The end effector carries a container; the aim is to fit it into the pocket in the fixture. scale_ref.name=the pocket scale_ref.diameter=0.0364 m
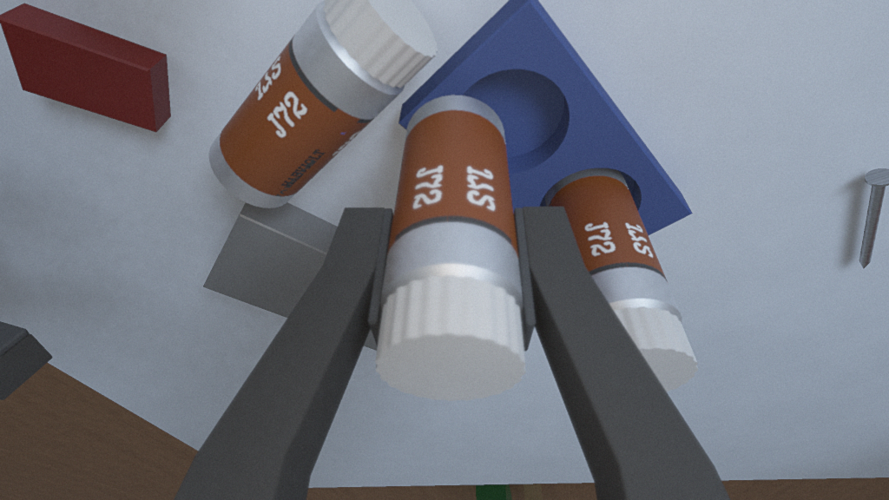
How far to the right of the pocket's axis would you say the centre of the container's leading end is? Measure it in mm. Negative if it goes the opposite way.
-17
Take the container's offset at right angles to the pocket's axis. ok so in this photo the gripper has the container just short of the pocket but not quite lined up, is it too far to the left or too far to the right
too far to the left
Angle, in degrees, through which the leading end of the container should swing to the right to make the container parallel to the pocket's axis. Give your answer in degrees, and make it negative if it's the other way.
0
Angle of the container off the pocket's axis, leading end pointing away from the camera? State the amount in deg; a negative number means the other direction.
-2
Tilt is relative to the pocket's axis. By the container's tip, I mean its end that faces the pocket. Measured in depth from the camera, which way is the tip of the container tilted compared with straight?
Toward the camera
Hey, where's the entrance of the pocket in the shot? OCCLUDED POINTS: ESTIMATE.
[509, 126]
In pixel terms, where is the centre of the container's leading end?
[455, 136]
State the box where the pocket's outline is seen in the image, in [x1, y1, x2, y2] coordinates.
[452, 69, 569, 173]
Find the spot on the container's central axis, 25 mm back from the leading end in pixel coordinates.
[454, 191]
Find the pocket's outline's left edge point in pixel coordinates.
[452, 131]
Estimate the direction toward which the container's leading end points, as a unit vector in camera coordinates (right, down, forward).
[0.03, -0.75, 0.66]
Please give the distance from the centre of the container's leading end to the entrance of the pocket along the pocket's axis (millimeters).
6
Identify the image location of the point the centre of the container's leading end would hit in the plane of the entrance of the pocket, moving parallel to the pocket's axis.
[455, 125]
